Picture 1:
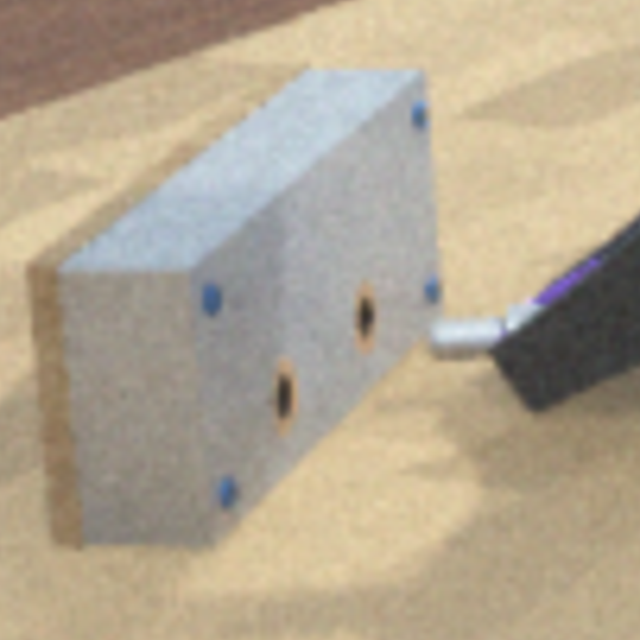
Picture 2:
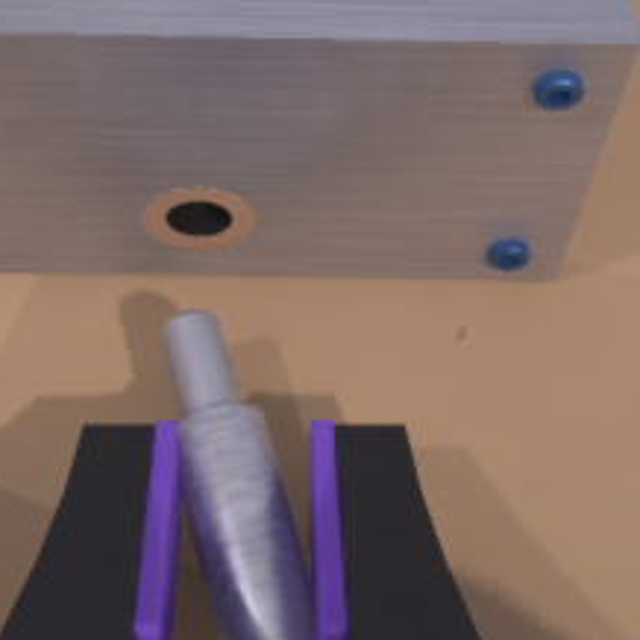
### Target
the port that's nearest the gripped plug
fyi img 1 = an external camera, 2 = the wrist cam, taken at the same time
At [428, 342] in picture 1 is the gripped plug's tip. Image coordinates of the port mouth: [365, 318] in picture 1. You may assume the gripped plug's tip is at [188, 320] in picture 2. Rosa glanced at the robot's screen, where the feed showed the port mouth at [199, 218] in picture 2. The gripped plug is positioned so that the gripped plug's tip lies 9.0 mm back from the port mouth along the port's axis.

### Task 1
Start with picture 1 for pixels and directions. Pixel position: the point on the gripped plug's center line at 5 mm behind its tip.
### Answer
[465, 340]

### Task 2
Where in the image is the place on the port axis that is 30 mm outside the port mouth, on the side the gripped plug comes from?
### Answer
[578, 322]

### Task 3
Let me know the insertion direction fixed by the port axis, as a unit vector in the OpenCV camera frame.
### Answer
[-0.90, -0.02, 0.43]

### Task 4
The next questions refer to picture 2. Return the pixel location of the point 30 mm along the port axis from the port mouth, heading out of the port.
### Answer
[190, 528]

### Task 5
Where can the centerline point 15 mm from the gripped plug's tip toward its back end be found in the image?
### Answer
[227, 469]

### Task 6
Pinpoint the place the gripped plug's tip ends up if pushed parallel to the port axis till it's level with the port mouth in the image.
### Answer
[190, 236]

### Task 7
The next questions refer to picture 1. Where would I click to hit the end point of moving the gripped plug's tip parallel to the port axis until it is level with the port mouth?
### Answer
[365, 340]

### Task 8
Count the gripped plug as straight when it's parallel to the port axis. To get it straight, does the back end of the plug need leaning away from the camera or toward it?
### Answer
Toward the camera

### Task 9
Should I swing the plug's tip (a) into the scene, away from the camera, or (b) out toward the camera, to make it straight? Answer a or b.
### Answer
a

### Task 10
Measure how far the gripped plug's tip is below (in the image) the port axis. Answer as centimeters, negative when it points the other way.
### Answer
0.3

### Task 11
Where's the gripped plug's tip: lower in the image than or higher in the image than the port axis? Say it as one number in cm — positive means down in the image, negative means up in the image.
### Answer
0.3

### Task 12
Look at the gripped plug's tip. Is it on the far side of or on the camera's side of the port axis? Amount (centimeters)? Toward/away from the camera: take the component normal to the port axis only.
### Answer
0.0 cm

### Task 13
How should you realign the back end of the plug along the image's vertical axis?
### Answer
Tilt it down

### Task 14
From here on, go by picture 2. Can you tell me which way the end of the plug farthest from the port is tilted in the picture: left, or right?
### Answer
Right

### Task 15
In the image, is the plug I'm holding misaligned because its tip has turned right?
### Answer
No
